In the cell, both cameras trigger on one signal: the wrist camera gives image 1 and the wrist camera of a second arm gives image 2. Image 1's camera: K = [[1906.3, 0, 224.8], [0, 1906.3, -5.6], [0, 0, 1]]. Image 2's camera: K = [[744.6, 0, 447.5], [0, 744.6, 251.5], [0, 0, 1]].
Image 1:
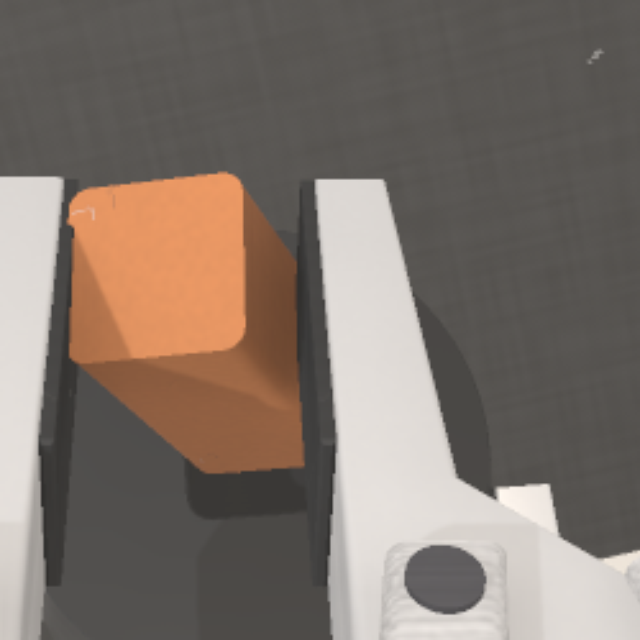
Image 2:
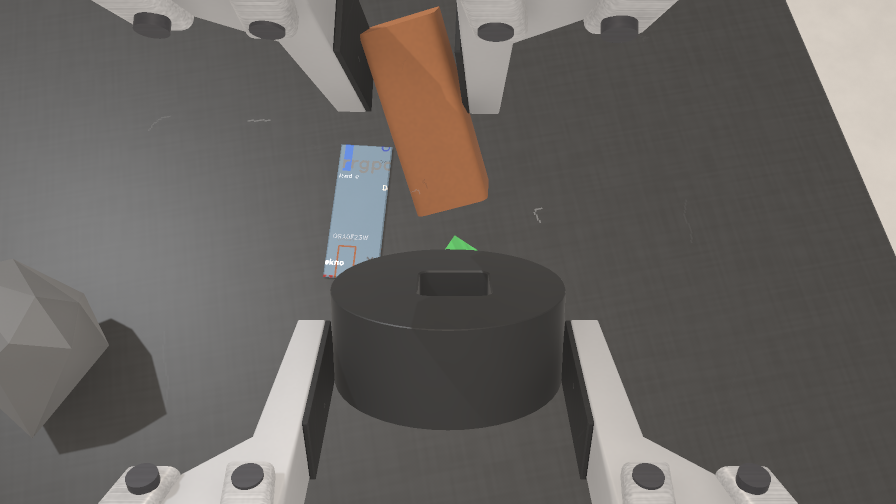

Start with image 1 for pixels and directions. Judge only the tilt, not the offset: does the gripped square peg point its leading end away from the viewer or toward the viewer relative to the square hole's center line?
Away

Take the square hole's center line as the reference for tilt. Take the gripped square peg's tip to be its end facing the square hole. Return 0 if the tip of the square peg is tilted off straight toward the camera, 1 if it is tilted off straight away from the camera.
1

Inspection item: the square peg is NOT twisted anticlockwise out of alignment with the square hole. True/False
True

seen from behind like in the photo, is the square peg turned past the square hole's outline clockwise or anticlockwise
clockwise

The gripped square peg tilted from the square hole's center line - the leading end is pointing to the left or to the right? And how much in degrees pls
Right, 15 degrees

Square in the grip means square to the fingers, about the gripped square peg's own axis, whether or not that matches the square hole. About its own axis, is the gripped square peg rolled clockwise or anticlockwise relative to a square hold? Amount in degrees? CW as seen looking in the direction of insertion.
Anticlockwise, 1 degree

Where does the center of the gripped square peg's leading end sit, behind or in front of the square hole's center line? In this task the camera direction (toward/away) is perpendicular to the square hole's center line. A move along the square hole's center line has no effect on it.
In front
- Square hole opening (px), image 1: [260, 439]
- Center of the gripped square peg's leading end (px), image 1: [267, 392]
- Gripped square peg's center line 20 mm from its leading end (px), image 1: [203, 321]
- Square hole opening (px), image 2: [454, 282]
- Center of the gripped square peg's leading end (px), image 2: [454, 197]
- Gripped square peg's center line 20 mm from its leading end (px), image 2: [422, 92]
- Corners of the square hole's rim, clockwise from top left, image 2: [419, 271], [487, 271], [491, 295], [417, 295]
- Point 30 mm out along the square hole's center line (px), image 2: [454, 127]
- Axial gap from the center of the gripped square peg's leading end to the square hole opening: 17.6 mm
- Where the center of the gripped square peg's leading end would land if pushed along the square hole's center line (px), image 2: [453, 286]
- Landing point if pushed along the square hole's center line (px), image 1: [261, 463]

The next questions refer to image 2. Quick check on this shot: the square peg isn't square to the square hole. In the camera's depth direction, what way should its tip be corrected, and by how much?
Toward the camera, 4°

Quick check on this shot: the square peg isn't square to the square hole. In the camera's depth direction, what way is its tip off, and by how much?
Away from the camera, 4°

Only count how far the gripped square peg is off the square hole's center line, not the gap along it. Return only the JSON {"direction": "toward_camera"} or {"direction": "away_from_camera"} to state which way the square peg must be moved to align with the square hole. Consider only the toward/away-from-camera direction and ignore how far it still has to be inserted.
{"direction": "away_from_camera"}

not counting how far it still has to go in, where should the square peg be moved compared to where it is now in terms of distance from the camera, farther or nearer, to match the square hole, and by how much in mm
farther, 2.3 mm
